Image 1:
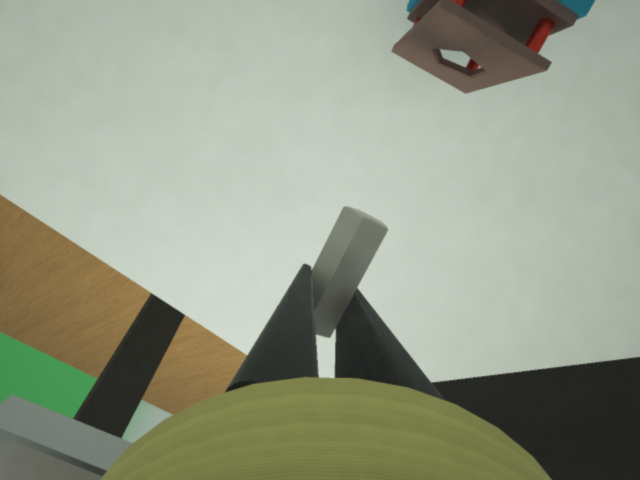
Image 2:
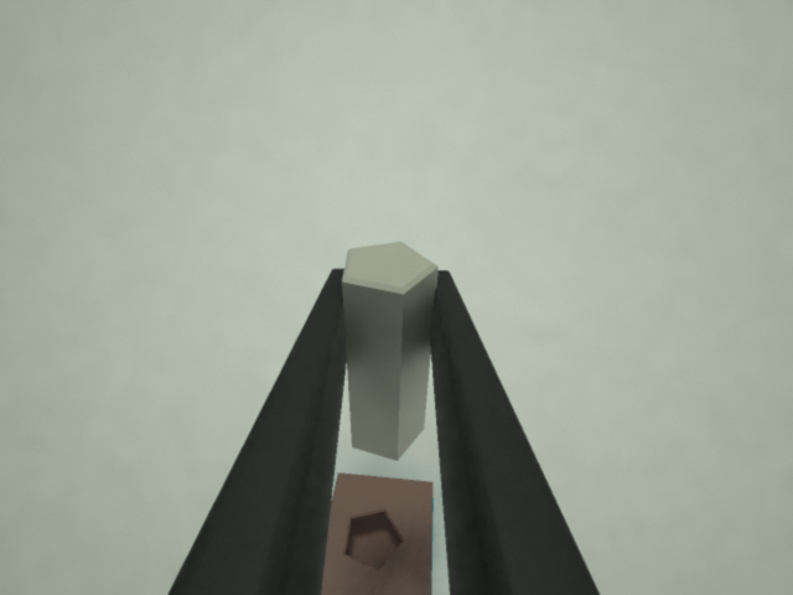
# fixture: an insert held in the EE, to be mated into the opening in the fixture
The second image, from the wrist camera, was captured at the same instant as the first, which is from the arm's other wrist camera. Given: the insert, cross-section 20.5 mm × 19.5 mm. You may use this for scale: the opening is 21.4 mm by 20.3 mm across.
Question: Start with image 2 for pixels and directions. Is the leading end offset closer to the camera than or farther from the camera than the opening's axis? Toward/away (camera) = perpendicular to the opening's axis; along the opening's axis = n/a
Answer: Closer
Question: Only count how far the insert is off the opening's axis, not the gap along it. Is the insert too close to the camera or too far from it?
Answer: Too close
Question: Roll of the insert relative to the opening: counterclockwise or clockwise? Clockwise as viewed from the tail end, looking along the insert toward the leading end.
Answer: Counterclockwise
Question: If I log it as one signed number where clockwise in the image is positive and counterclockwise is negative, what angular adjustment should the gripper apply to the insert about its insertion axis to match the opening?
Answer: 5°
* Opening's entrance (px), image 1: (457, 63)
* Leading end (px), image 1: (367, 216)
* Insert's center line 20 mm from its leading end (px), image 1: (346, 258)
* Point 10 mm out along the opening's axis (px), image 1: (444, 88)
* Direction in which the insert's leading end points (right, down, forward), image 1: [0.43, -0.88, -0.21]
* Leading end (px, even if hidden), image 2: (385, 430)
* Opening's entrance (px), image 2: (372, 537)
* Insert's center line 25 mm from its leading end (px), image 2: (385, 364)
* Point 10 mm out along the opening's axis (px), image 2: (371, 523)
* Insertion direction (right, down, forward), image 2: [-0.01, 0.82, 0.57]
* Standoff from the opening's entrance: 67 mm
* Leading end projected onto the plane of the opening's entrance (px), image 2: (384, 549)
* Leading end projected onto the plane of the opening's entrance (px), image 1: (451, 55)
